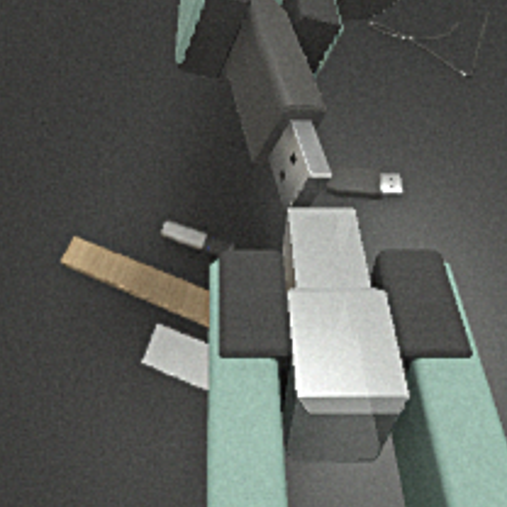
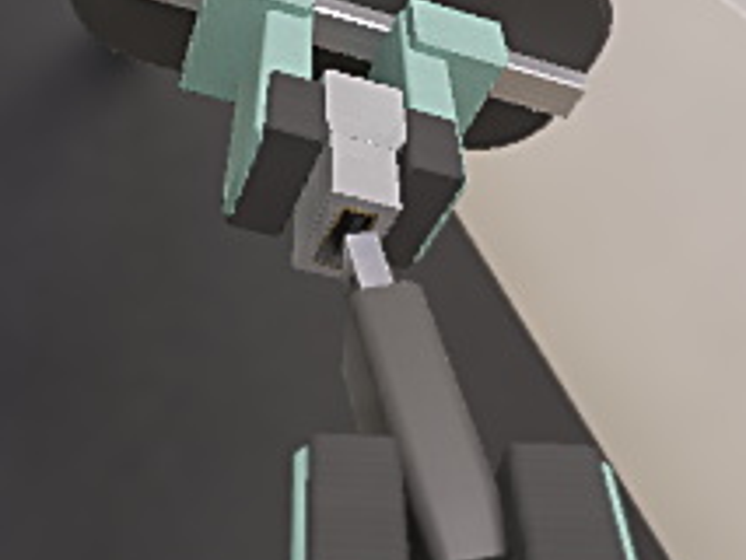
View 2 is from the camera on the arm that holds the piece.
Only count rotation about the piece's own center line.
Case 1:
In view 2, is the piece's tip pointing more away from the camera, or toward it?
away

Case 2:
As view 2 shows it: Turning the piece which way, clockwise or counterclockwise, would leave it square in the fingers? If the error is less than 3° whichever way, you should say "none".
none
